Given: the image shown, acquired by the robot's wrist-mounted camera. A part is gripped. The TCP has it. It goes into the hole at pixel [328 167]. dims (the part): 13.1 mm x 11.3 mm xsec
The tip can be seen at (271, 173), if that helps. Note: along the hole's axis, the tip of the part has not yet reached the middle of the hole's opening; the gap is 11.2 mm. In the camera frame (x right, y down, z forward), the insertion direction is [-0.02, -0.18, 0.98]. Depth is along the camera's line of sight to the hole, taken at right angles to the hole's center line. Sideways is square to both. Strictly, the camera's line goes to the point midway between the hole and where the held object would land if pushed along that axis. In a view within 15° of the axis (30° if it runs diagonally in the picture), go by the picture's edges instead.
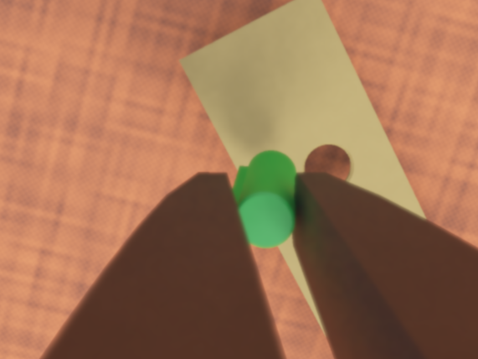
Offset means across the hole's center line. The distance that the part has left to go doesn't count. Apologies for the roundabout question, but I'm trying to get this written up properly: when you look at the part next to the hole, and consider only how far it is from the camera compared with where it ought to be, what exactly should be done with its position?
Move it farther from the camera
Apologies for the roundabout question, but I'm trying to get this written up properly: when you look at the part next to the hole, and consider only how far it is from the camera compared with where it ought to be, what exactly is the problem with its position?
It's too close to the camera
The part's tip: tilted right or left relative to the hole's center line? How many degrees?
10° right
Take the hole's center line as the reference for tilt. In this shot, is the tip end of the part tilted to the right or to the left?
It's tilted to the right.
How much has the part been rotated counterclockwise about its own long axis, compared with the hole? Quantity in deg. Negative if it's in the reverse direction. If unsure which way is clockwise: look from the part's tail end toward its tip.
-28
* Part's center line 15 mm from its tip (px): (268, 196)
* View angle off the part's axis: 19°
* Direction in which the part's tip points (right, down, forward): [0.16, -0.21, 0.96]
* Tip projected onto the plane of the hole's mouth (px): (265, 159)
